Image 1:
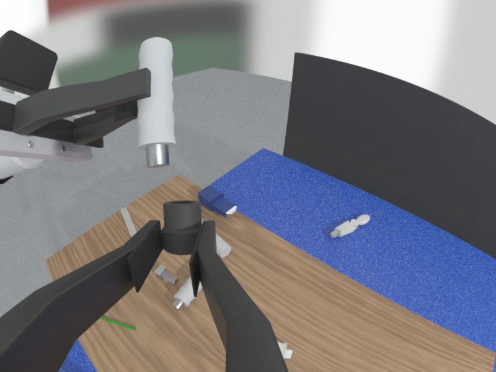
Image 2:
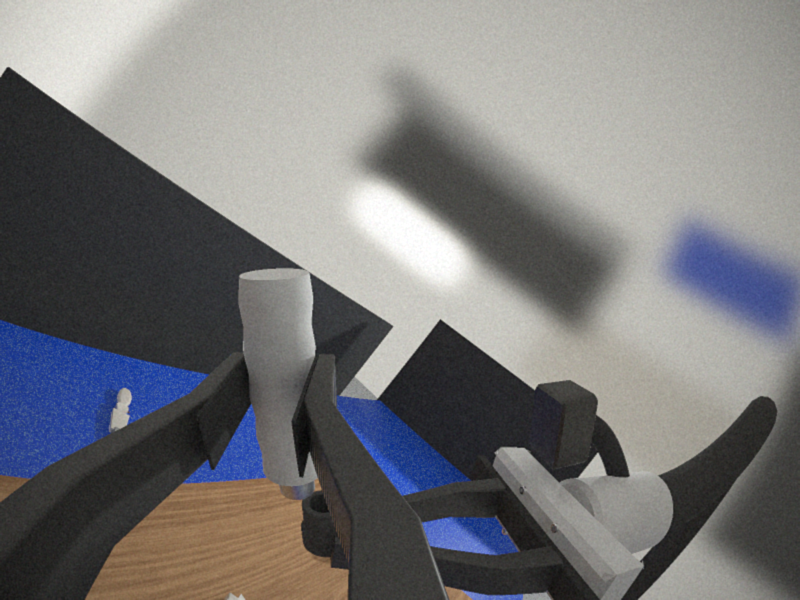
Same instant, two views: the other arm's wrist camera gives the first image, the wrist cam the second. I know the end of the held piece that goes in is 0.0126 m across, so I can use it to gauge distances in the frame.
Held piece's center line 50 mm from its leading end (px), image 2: (280, 360)
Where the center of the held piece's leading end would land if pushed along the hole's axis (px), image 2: (302, 526)
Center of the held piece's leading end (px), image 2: (297, 488)
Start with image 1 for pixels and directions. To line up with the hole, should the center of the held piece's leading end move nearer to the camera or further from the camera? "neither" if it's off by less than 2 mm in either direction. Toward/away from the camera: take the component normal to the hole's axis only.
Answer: Nearer
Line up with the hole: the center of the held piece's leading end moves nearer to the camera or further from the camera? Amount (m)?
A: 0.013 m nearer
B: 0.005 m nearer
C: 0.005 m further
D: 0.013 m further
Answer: A
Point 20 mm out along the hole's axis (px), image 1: (181, 161)
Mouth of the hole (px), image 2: (324, 502)
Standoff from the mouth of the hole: 0.018 m
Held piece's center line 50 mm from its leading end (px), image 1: (155, 81)
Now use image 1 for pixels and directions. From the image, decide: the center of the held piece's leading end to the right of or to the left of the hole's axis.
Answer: Left
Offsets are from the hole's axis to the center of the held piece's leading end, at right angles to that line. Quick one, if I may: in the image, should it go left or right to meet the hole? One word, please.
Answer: right
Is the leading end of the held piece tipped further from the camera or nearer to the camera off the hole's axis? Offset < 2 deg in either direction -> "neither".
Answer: Nearer
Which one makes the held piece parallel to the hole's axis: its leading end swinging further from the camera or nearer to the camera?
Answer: Further
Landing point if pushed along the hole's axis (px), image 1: (159, 200)
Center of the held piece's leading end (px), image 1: (158, 166)
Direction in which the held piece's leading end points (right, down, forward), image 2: [-0.02, 0.97, 0.23]
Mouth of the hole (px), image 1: (181, 202)
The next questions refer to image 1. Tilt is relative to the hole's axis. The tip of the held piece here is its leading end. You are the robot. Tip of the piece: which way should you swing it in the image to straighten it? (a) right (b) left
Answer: b
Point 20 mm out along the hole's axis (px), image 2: (321, 463)
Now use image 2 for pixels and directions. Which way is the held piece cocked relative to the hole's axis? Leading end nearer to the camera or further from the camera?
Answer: Further
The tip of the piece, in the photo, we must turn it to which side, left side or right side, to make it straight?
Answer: left
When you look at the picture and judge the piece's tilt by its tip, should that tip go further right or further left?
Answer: The tip should go further left.
